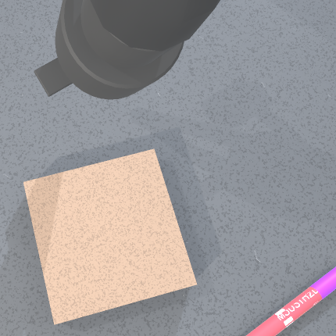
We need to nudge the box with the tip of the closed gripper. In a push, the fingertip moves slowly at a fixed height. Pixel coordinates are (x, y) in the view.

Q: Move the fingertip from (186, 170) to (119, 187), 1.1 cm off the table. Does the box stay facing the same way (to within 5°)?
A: No.
